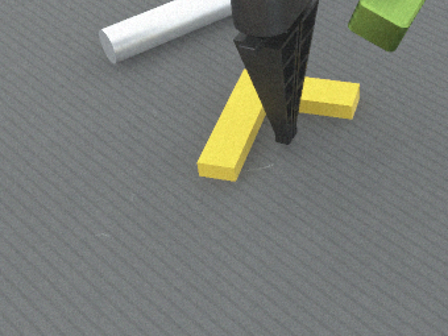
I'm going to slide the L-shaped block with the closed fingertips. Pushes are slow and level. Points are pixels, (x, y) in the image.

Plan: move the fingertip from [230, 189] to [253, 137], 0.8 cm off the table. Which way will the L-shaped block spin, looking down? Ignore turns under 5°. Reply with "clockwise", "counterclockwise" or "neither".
neither
